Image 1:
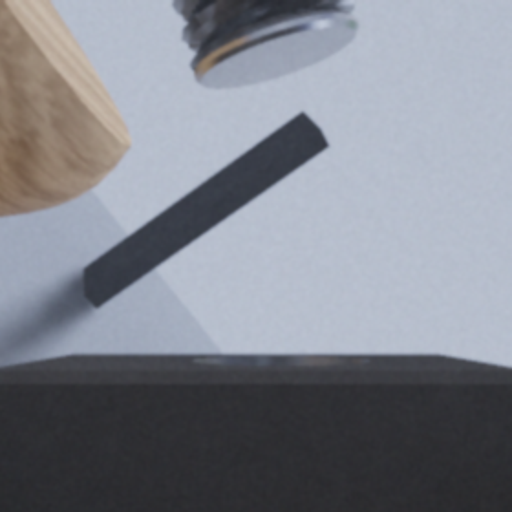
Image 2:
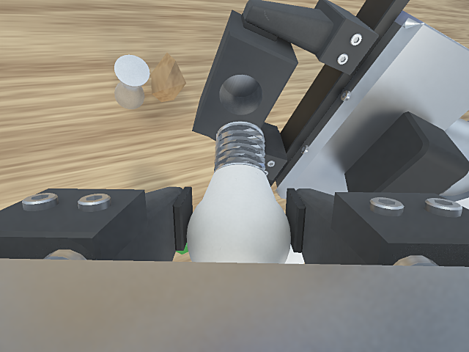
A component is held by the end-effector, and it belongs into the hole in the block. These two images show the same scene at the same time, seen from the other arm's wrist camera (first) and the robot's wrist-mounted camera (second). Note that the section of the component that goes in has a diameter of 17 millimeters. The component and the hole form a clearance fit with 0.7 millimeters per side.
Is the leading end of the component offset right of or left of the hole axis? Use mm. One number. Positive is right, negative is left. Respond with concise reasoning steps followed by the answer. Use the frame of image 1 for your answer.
Leading end at (277, 60), hole at (280, 360)
Gap along the axis ≈ 28.8 mm
Pushed straight in, it lands at (275, 360)
Its miss has a component of 4.9 px left
Scale that way ≈ 9.61 px/mm
Offset = 4.9 / 9.61 = 0.5 mm
Final answer: -0.5
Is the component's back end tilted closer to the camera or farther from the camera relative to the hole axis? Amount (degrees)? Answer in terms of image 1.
7° closer
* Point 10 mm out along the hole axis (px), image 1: (281, 261)
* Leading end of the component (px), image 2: (240, 136)
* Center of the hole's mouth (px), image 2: (240, 95)
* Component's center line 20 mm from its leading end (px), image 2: (239, 187)
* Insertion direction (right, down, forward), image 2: [0.03, -0.69, 0.73]
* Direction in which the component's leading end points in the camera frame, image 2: [0.02, -0.87, 0.50]
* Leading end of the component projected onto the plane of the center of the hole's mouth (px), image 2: (240, 97)
